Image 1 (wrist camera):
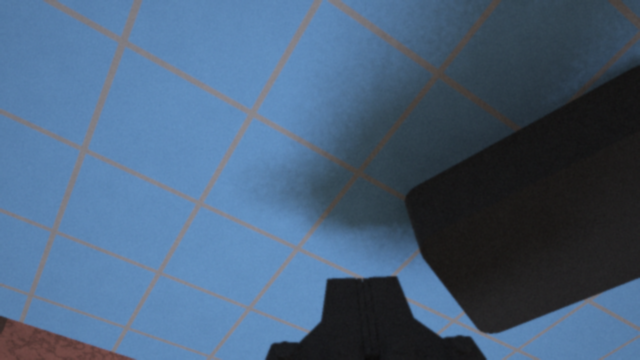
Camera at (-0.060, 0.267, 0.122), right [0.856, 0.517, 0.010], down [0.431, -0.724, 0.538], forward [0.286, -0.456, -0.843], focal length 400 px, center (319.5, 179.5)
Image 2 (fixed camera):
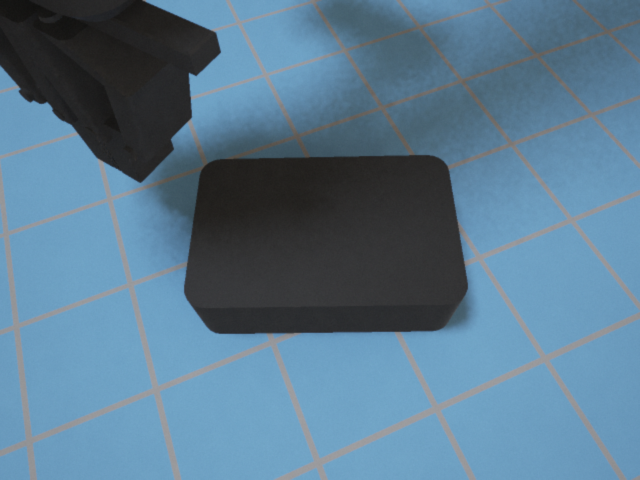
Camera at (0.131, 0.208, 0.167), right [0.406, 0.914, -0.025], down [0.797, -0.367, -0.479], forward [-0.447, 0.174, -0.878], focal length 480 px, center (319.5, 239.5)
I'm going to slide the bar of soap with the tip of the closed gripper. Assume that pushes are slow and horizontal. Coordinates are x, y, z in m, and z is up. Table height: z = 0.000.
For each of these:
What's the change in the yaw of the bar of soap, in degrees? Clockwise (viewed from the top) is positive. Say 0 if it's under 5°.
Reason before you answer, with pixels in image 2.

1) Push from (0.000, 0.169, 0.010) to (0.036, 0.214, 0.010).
Center of mass: (324, 243)
Path: (104, 204) to (243, 233)
Looking along the push, its line passes 0.001 m right of the center of mass.
That leaves almost no lever to turn it.
Answer: 0
